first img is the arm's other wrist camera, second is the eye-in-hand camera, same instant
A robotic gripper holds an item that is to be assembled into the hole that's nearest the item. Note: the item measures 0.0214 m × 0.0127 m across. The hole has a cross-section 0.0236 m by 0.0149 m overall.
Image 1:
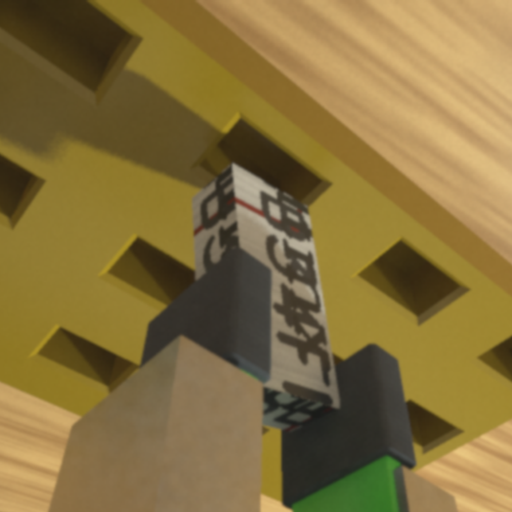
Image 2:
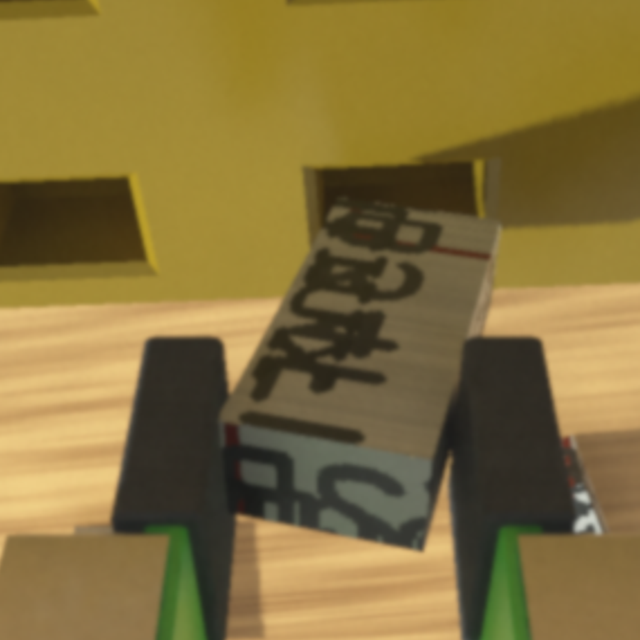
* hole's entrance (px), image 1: (261, 176)
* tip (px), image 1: (251, 202)
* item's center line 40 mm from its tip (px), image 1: (269, 374)
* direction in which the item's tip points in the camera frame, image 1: [-0.10, -0.86, 0.49]
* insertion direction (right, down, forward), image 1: [0.00, -0.71, 0.71]
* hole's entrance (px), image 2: (402, 215)
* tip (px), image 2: (415, 251)
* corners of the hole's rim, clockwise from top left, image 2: (314, 174), (488, 167), (484, 254), (321, 260)
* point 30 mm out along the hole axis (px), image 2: (411, 364)
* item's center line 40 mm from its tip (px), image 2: (339, 444)
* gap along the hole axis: 0.0098 m
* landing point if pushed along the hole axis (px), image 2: (412, 207)
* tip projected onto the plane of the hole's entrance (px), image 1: (252, 177)
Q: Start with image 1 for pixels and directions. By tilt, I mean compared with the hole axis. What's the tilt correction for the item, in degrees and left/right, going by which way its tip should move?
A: 7° right
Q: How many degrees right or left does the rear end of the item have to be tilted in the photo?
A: 7° left.
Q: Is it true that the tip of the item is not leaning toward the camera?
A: No
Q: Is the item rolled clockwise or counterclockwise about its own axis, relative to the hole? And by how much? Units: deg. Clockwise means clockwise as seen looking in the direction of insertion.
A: clockwise, 3 degrees
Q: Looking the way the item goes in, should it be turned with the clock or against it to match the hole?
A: Against it
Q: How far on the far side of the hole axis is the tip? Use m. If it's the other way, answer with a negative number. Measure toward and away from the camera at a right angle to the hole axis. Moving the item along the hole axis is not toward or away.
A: 0.0001
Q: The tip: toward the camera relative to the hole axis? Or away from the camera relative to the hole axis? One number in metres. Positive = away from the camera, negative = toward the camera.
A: 0.0001
